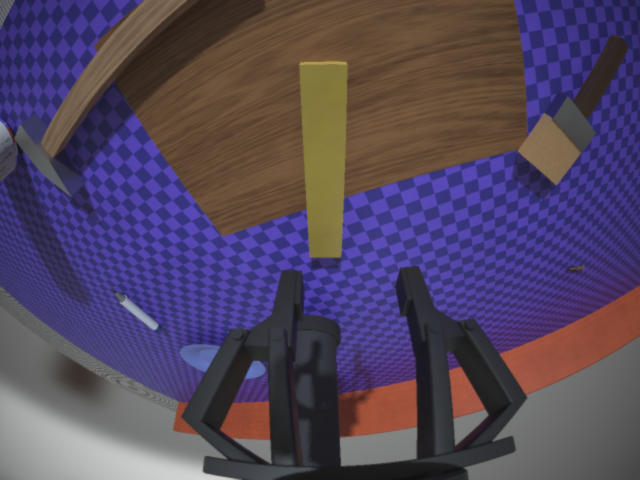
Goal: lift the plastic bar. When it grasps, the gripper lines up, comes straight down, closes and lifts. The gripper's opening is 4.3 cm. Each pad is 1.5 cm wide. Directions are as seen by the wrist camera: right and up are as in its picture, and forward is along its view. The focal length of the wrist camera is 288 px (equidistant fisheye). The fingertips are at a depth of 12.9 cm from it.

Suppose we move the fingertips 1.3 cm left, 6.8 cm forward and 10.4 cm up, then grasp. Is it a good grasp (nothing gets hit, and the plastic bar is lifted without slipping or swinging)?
Yes

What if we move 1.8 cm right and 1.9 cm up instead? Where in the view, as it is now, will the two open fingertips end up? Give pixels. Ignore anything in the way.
(343, 238) and (433, 236)
